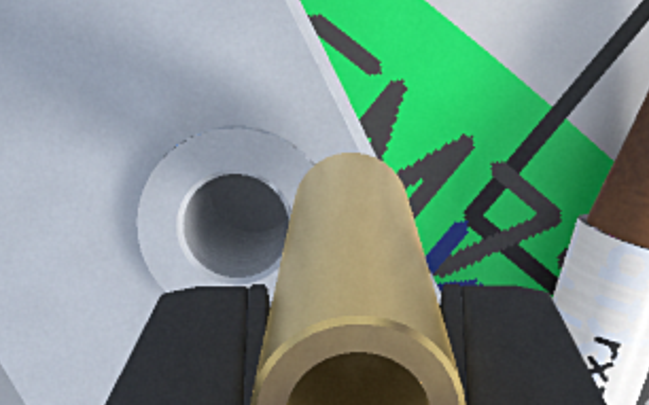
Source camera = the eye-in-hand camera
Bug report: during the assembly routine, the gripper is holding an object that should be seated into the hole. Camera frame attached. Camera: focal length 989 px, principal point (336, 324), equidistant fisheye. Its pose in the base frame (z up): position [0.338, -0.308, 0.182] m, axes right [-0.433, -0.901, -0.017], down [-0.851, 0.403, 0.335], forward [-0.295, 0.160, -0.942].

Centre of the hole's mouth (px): (235, 227)
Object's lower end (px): (351, 208)
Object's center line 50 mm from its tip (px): (356, 378)
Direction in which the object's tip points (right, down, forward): [0.01, -0.34, 0.94]
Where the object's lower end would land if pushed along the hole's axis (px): (351, 195)
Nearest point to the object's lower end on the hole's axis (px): (228, 243)
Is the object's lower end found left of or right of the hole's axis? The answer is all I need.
Right
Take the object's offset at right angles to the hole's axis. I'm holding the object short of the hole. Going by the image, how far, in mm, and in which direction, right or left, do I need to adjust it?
14.2 mm, left
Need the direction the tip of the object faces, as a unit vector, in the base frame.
[0.00, 0.01, -1.00]
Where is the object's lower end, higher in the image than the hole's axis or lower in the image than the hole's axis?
Higher
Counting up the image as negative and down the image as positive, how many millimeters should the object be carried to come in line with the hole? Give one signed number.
+4.1 mm
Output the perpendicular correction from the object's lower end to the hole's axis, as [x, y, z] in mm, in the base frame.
[2.5, 14.6, 0.0]
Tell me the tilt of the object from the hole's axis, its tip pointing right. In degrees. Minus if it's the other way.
-1
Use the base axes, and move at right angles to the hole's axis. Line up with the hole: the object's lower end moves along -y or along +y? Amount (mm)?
+y, 14.6 mm
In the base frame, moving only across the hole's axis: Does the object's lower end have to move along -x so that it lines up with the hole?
No
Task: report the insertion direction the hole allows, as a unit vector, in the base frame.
[0.00, 0.00, -1.00]
